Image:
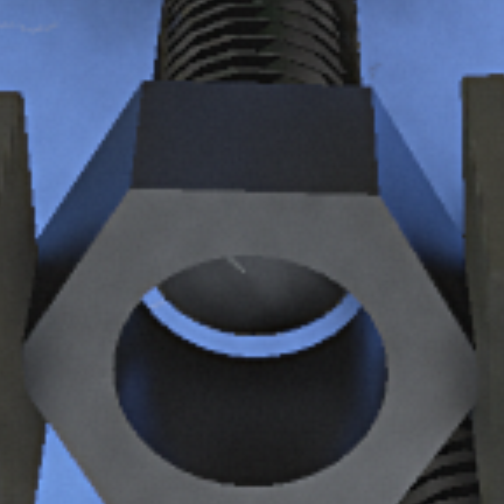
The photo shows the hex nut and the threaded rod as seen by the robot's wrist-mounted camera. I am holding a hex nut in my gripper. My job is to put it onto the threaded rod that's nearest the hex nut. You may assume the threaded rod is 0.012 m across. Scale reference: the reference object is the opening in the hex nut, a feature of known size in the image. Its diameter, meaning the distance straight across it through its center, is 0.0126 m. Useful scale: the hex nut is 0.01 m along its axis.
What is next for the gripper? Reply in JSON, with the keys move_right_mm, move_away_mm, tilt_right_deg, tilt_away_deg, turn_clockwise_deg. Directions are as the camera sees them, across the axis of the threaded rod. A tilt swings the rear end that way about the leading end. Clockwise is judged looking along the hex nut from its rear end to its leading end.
{"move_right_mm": 0.0, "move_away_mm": -0.3, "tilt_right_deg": 0, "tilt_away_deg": 0, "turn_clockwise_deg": 0}
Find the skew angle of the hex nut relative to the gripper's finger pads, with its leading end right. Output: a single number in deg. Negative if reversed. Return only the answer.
0
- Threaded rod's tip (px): (253, 243)
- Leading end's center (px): (253, 250)
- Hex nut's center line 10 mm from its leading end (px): (250, 371)
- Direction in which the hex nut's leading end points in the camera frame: [0.03, -0.35, 0.94]
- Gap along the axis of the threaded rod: 0.2 mm
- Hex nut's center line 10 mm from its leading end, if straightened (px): (250, 370)
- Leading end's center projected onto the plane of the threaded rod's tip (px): (253, 248)
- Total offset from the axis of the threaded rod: 0.3 mm
